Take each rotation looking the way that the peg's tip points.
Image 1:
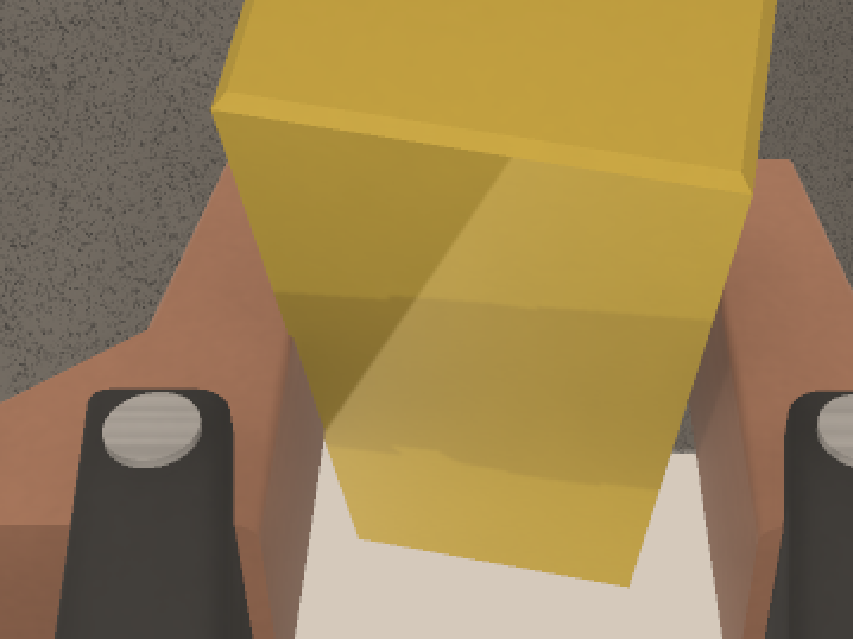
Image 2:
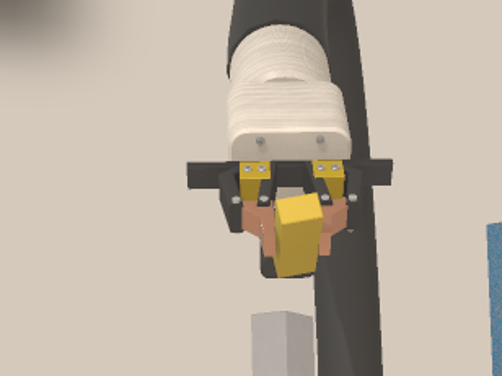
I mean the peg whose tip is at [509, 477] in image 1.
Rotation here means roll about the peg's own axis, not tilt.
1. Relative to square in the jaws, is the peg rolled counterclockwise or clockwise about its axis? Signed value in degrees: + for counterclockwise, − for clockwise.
-10

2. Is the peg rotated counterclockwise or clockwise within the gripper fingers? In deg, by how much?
Clockwise, 10°
